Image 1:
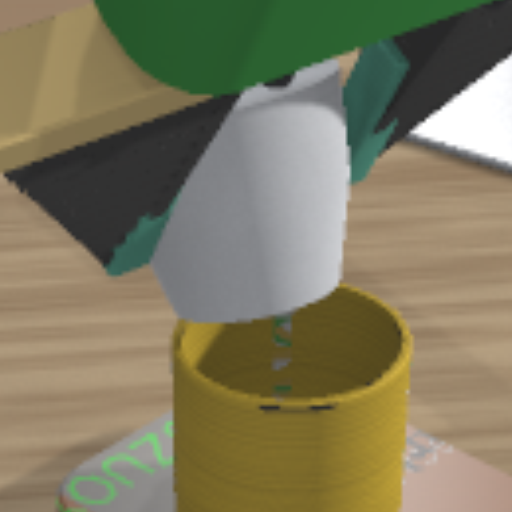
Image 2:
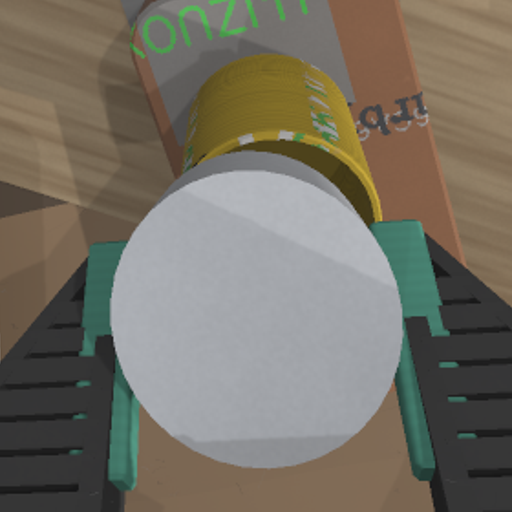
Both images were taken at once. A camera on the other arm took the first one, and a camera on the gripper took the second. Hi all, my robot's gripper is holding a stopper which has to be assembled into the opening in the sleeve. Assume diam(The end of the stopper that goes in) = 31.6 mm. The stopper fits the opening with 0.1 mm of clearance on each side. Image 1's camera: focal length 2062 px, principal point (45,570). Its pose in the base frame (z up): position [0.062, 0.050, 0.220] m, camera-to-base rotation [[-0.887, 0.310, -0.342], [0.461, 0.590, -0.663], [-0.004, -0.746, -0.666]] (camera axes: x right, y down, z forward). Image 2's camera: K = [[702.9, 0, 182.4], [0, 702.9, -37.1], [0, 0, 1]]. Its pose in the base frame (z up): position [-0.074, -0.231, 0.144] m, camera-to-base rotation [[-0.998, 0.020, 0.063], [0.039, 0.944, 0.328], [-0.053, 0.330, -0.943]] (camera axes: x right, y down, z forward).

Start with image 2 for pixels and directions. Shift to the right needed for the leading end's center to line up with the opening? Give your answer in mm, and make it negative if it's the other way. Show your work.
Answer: Leading end at (255,232), opening at (277,224)
Gap along the axis ≈ 6.7 mm
Pushed straight in, it lands at (254,206)
Its miss has a component of 22.0 px to the left
Scale that way ≈ 6.03 px/mm
Offset = 22.0 / 6.03 = 3.6 mm
So: 3.6

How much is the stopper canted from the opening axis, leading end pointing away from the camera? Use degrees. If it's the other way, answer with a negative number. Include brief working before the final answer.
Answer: If it were straight, the stopper would be seen about 36° from end-on
It's seen about 18° from end-on
Its rear end leans 36 - 18 = 18° nearer to the camera, so its leading end points further from the camera
So: 18

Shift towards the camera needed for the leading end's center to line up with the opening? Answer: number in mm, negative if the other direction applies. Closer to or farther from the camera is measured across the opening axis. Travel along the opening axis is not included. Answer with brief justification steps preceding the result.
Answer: Image 2: leading end at (255,232), opening at (277,224)
Image 1: leading end at (256,294), opening at (291,337)
Let g be the gap along the axis, d the offset away from image 2's camera, and s the offset to the right in image 2
s ≈ -3.6 mm
In image 2 it looks 0.9 mm out along the axis: 0.58 g + 0.81 d + 0.02 s = 0.9
In image 1 it looks 6.1 mm out along the axis: 0.84 g - 0.43 d + 0.32 s = 6.1
Solving: g = 6.8 mm, d = -3.6 mm
So: -3.6

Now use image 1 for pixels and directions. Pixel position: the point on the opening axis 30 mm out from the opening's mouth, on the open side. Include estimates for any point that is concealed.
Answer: (295,148)

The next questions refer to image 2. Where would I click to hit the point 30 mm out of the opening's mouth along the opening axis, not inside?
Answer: (290,372)

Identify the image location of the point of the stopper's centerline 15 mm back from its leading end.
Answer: (254,268)

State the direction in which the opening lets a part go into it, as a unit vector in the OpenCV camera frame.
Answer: [0.07, -0.26, 0.96]

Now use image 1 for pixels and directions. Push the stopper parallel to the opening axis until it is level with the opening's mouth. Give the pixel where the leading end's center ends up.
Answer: (255,334)
